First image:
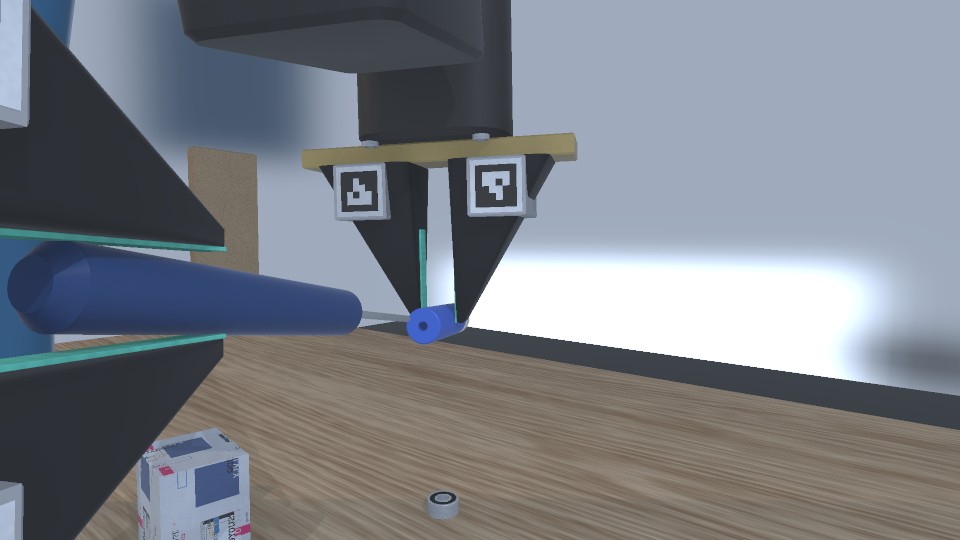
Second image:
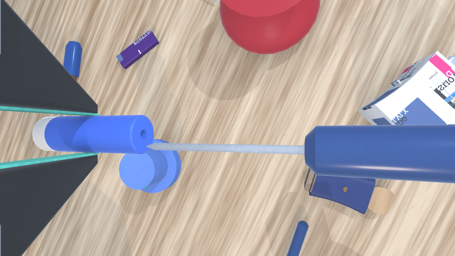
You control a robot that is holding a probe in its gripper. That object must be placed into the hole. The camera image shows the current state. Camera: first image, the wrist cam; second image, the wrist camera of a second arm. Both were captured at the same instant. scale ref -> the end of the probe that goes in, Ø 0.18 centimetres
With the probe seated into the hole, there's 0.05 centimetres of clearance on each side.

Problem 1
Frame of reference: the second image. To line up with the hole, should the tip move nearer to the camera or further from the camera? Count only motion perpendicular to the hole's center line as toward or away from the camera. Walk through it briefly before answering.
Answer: The second image: tip at (146, 146), hole at (143, 134)
The first image: tip at (410, 319), hole at (422, 326)
Let g be the gap along the axis, d the offset away from the second image's camera, and s the offset downward in the second image
s ≈ 3.1 mm
In the second image it looks 0.8 mm out along the axis: 0.82 g + 0.57 d - 0.01 s = 0.8
In the first image it looks -2.9 mm across the axis (down is positive): 0.95 d - 0.31 s = -2.9
Solving: g = 2.4 mm, d = -2.0 mm
Answer: Further
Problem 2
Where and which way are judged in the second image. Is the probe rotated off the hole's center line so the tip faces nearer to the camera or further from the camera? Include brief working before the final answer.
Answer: Tip at (146, 146)
50 mm back along its center line: (366, 151)
If it were straight, that would be at (361, 151)
The difference has a component of 6.6 px nearer to the camera
At about 1.27 px/mm, that's 6.6 / 1.27 = 5.2 mm
Its back end leans asin(5.2 / 50) = 6° that way, so its tip points further from the camera
Answer: Further
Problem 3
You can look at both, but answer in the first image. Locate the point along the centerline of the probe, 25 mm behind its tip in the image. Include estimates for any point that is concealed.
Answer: (373, 315)
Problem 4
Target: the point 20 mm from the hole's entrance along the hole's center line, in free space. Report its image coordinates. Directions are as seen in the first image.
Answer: (396, 333)
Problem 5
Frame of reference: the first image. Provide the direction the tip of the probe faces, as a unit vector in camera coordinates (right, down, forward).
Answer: [0.22, 0.12, 0.97]
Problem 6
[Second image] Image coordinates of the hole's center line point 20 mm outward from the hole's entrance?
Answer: (213, 135)
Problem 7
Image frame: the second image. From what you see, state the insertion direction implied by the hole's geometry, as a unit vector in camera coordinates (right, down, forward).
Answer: [-0.96, 0.00, 0.28]
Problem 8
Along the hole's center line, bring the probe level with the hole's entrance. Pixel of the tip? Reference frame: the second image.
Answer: (138, 146)
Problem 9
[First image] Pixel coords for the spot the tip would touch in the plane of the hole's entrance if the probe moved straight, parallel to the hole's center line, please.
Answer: (413, 318)
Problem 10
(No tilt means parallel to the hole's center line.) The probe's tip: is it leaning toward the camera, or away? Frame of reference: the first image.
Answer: away
